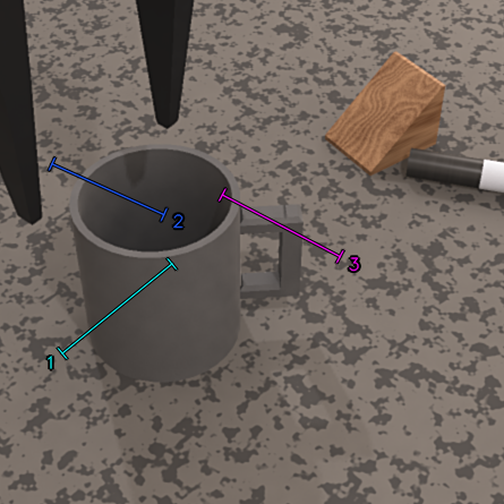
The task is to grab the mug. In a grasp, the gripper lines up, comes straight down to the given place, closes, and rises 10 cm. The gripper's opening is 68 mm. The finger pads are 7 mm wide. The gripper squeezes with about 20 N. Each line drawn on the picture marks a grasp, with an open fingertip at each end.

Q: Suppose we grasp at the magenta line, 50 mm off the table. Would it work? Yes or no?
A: No
